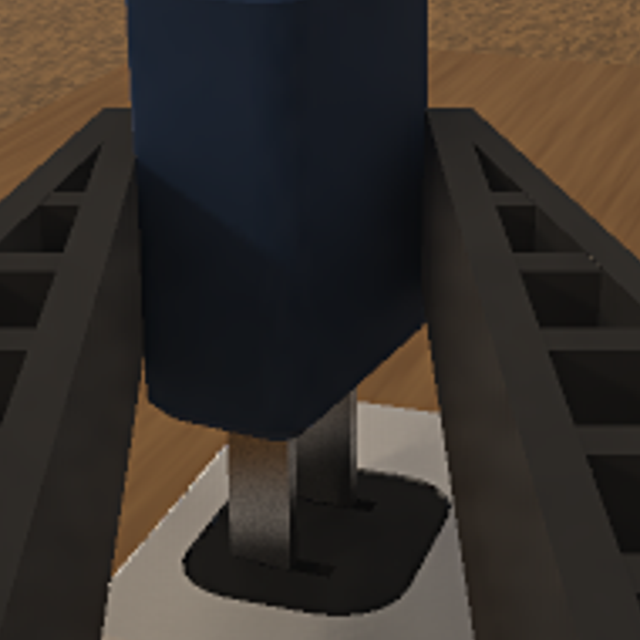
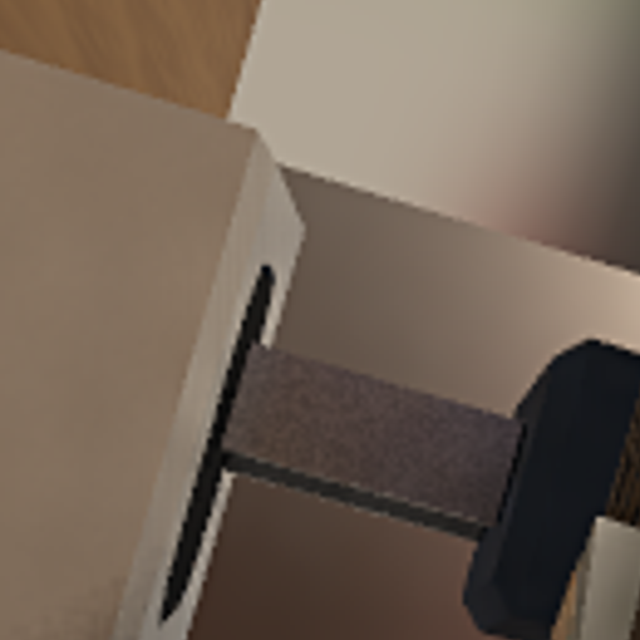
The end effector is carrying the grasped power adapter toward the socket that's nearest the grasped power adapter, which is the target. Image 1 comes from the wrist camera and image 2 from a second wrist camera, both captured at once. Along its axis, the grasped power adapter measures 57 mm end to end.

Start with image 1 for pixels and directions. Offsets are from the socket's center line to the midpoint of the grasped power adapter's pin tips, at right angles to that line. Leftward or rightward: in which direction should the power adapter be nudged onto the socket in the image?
Rightward

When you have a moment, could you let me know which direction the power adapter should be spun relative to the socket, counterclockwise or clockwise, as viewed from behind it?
Counterclockwise

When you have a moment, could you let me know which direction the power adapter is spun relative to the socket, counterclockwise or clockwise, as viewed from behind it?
Clockwise

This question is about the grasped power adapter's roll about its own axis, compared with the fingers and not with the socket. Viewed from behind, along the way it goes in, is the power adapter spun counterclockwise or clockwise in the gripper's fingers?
clockwise

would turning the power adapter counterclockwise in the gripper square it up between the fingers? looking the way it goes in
yes

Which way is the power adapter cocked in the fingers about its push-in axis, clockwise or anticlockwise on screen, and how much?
clockwise, 28°
